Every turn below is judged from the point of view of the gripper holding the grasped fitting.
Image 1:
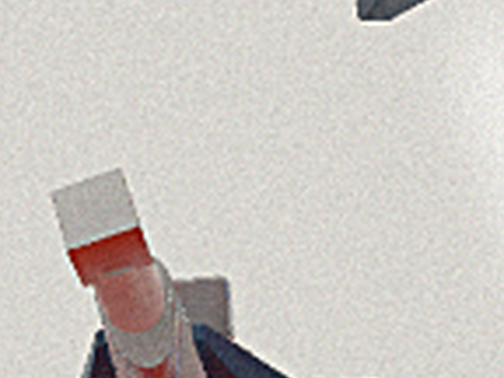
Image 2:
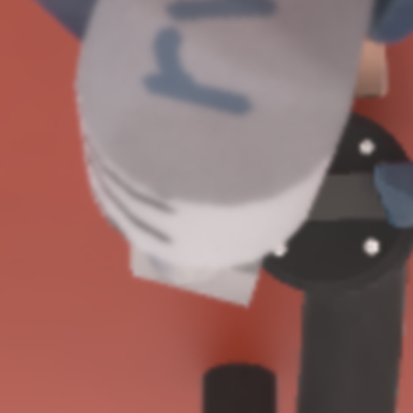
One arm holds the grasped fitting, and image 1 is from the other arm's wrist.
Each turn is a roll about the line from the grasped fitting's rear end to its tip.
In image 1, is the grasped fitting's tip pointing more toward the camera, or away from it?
toward
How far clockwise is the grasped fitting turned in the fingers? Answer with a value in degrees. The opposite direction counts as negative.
16
